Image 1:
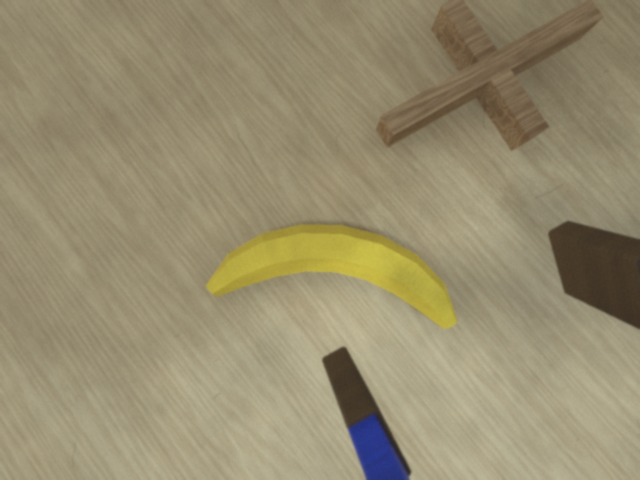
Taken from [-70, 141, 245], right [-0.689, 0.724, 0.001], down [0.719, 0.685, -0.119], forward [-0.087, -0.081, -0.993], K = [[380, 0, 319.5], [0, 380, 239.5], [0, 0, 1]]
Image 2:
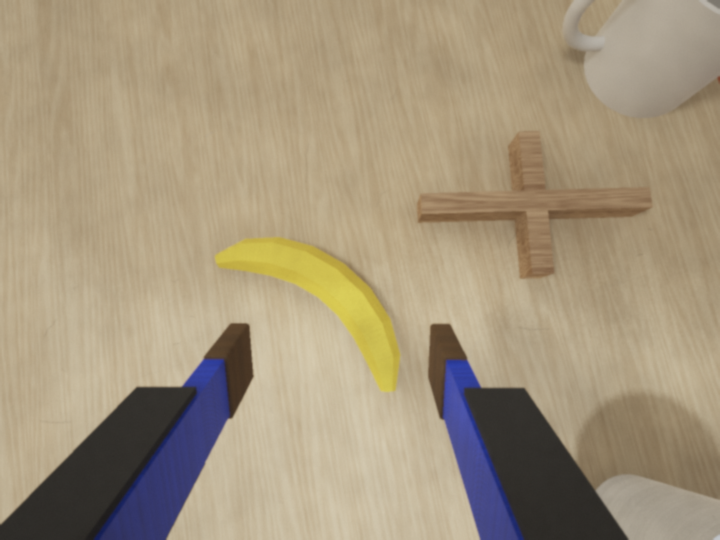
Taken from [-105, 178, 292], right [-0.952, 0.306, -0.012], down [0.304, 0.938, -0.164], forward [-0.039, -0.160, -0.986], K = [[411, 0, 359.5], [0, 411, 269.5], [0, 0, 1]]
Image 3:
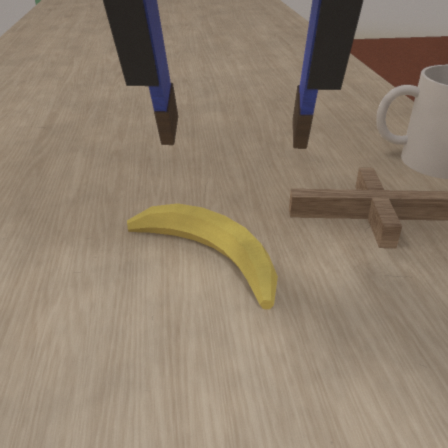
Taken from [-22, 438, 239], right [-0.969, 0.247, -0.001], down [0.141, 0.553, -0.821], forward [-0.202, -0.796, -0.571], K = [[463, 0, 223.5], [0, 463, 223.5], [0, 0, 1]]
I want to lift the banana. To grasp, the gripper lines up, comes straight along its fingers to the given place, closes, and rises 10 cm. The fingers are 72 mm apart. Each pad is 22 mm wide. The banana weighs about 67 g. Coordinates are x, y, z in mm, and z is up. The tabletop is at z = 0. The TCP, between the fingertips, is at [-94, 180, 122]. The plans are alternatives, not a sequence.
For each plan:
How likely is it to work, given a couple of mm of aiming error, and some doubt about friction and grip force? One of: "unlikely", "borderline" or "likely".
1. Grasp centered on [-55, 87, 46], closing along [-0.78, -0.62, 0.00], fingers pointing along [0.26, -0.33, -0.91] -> unlikely
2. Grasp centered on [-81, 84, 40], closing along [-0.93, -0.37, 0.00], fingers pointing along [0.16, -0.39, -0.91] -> unlikely
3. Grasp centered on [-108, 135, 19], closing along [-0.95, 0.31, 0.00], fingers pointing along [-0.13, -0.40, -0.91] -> unlikely
